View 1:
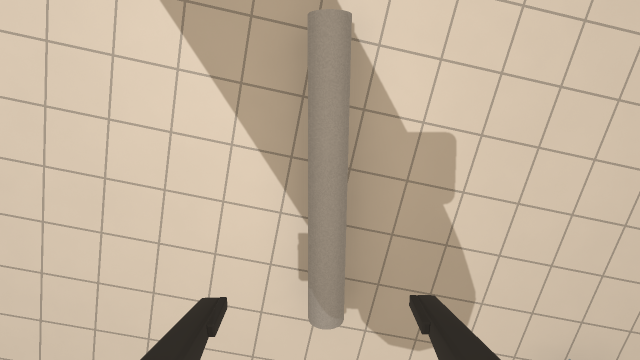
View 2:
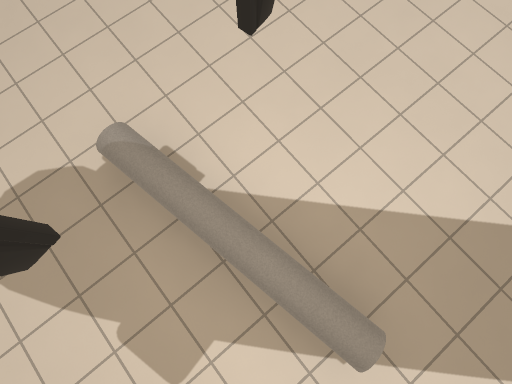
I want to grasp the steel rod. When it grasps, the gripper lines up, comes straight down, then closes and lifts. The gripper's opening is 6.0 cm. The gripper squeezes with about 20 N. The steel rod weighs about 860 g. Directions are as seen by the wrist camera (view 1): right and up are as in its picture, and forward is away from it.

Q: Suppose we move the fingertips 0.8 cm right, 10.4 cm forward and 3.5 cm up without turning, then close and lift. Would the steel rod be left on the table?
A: Yes.
